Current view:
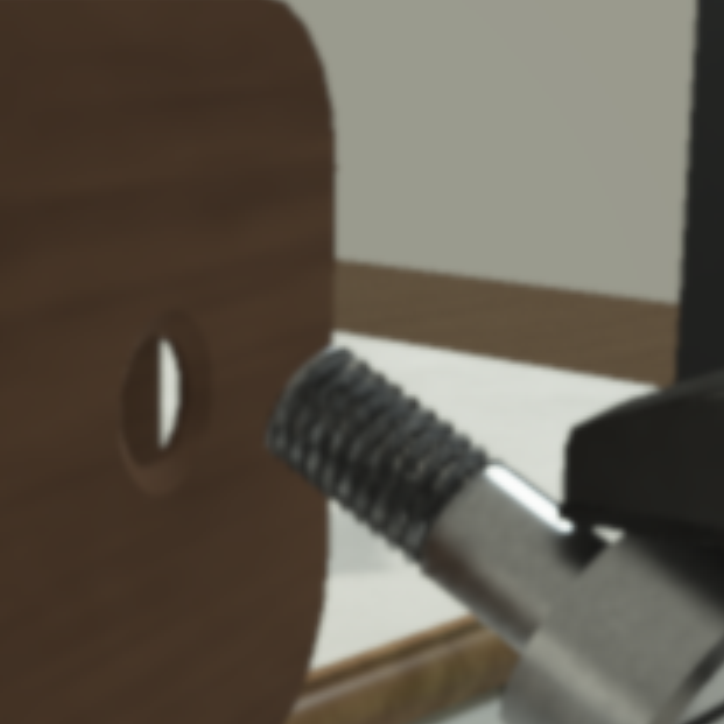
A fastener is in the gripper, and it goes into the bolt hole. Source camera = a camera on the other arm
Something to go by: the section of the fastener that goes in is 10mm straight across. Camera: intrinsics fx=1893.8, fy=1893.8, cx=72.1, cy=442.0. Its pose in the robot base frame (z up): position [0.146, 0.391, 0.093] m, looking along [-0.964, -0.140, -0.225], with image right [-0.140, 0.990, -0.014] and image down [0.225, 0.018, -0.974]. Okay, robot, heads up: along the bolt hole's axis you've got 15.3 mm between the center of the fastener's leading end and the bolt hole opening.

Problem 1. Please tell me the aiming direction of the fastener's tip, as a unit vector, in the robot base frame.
[-0.51, -0.73, 0.45]
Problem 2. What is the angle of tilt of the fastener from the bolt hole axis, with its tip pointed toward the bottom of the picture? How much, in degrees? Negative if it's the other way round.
-28
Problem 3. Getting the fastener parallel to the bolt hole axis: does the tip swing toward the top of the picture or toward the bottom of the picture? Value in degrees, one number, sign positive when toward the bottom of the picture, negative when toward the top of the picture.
28
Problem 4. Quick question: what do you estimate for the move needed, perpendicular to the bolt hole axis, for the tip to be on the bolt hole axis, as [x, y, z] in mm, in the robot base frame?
[-5.1, 2.4, -2.9]
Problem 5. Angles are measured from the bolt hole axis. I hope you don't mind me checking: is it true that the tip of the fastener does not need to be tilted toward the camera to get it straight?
No
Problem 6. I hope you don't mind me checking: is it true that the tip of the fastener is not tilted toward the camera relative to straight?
Yes
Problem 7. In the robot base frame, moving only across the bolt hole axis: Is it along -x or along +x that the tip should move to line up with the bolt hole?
-x
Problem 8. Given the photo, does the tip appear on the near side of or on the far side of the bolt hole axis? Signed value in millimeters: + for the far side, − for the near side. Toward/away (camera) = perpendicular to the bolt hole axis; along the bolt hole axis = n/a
-6
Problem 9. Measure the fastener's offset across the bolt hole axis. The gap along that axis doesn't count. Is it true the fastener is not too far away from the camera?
Yes
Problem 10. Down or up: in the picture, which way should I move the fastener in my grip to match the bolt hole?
down
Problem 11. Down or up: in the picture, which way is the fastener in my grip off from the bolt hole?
up
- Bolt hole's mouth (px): [167, 402]
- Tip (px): [308, 399]
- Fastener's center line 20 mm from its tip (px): [517, 560]
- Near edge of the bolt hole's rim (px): [133, 399]
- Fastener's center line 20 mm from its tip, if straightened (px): [572, 427]
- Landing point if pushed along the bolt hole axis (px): [131, 379]
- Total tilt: 28 deg
